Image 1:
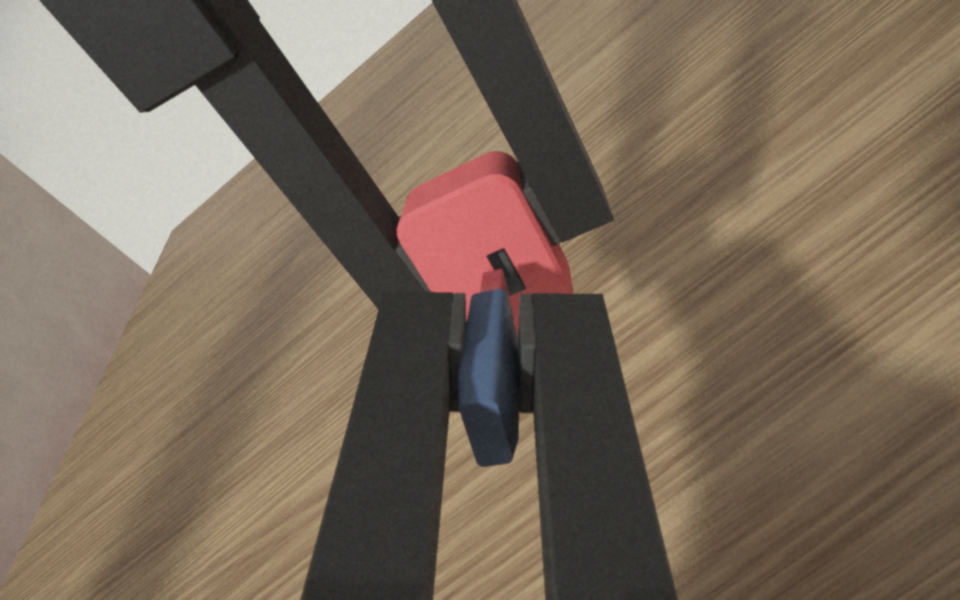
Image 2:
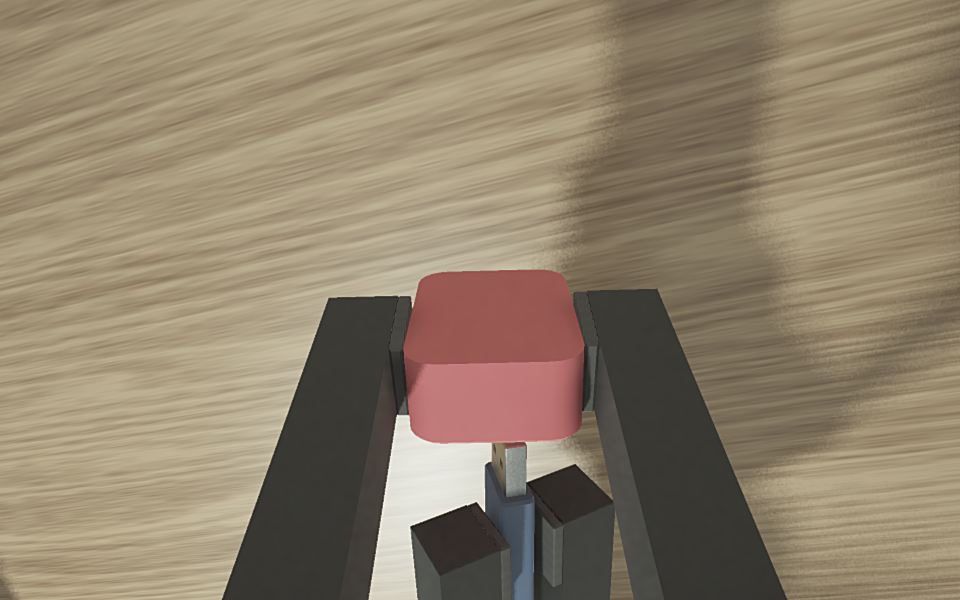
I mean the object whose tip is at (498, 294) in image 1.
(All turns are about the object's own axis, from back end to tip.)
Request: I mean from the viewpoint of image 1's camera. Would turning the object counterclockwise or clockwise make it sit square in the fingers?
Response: Clockwise
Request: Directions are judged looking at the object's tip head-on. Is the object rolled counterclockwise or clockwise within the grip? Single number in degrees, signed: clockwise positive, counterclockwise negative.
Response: 14
